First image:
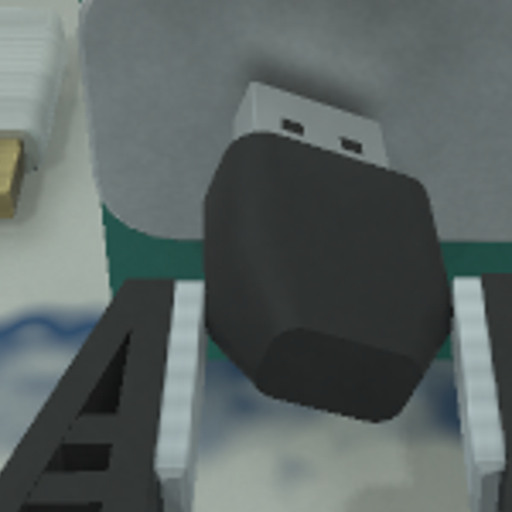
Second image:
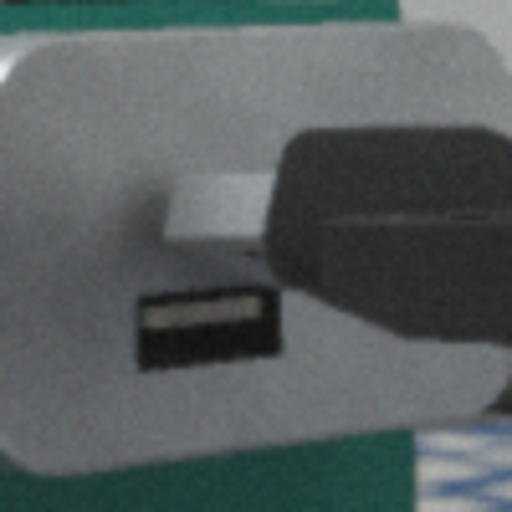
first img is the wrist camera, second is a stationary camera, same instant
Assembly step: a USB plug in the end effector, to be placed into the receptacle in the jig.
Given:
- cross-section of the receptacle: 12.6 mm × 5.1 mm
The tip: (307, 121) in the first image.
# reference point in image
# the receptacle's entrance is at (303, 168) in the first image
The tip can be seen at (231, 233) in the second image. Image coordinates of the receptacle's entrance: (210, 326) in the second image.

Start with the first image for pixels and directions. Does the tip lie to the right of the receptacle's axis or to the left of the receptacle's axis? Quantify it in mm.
0 mm
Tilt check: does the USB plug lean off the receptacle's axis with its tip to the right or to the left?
left
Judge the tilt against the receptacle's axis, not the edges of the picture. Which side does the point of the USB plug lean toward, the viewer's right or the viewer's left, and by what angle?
The viewer's left, 4°
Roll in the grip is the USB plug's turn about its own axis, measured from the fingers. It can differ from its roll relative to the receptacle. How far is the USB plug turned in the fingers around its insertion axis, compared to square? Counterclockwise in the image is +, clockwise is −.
-23°
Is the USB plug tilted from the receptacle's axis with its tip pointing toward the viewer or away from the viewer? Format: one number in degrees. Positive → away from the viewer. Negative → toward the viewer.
1
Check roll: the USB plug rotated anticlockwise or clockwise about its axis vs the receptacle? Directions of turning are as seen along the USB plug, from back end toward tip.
clockwise
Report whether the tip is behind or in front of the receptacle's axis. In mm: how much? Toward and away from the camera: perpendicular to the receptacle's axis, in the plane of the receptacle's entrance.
in front, 6 mm
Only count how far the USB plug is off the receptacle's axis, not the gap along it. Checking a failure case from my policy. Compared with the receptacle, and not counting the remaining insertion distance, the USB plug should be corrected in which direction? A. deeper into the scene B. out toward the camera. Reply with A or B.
A
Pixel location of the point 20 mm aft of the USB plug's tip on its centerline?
(324, 262)
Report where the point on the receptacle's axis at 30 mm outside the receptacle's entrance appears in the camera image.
(300, 396)
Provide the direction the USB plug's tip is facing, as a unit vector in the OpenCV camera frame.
[-0.13, -0.61, 0.78]
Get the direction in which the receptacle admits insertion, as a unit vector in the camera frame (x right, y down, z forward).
[-0.06, -0.62, 0.78]
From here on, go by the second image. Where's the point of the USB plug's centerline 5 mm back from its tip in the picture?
(282, 234)
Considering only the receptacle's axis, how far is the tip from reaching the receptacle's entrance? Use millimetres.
2 mm
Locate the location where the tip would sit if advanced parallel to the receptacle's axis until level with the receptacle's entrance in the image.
(212, 232)
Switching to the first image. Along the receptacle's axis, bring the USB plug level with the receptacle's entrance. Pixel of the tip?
(307, 109)
